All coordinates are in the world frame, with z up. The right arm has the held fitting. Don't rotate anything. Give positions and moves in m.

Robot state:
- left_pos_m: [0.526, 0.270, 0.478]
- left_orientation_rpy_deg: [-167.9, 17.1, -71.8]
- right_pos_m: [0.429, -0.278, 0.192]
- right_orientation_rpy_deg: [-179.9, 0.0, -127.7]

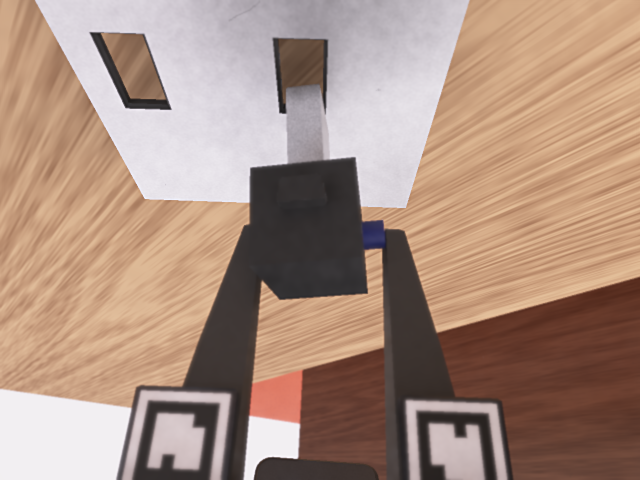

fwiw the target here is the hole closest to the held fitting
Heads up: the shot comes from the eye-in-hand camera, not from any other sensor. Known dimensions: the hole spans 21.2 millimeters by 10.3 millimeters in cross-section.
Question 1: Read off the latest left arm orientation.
[-167.9, 17.1, -71.8]
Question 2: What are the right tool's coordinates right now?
[0.429, -0.278, 0.192]
